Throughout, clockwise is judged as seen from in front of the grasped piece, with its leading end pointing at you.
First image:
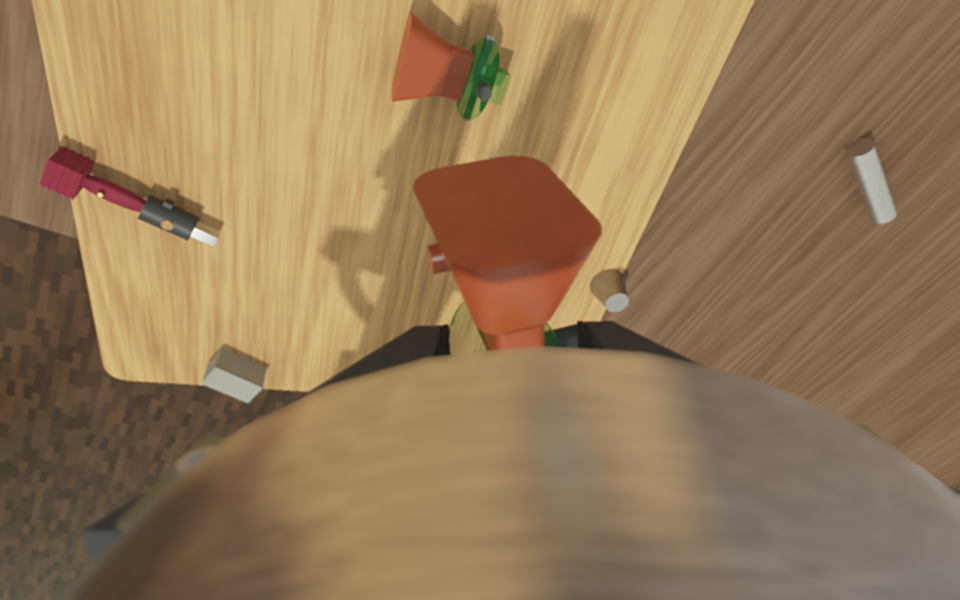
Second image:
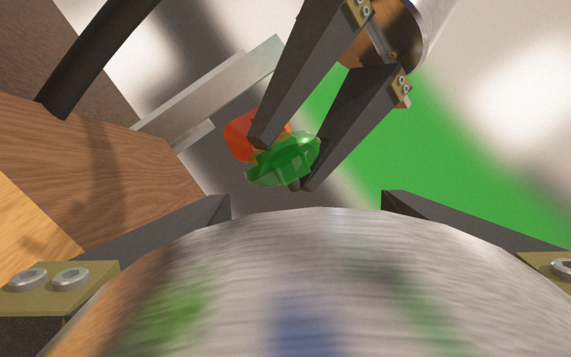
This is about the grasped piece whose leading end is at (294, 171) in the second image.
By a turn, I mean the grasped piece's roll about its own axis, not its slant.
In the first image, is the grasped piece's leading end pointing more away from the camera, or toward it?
away

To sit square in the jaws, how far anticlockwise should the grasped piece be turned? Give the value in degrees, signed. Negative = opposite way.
18

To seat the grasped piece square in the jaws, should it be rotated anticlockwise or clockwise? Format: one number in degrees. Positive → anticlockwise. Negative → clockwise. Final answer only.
18
